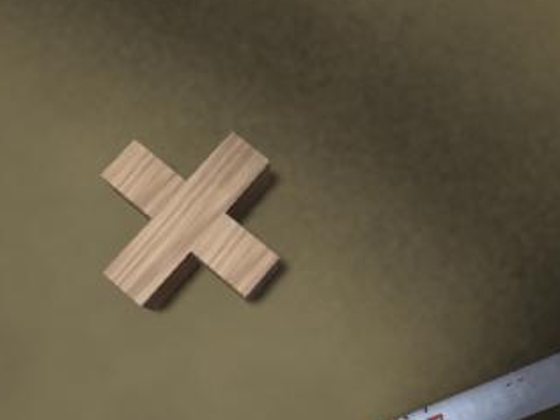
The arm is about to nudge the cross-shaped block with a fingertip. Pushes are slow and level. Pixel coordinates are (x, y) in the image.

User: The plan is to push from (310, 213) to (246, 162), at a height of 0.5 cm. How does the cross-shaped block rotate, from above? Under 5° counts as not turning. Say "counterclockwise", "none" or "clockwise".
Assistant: counterclockwise

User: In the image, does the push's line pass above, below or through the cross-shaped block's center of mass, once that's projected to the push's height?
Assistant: Above it

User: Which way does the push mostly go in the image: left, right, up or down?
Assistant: left
